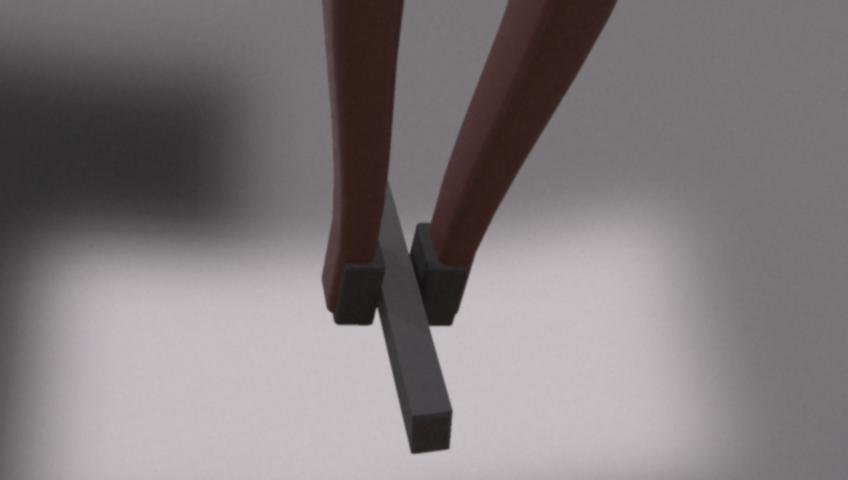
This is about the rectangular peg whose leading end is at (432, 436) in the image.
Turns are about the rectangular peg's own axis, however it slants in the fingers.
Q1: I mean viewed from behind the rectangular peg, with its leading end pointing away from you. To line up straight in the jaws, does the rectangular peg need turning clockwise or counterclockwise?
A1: counterclockwise

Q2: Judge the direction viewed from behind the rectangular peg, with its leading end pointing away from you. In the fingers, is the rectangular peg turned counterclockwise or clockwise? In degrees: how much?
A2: clockwise, 10°

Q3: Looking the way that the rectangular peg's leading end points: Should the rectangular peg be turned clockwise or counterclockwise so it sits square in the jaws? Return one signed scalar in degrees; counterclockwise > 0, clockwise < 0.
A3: 10

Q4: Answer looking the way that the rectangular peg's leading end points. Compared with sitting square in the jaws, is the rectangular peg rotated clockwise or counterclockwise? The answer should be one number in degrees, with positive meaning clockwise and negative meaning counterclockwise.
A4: 10
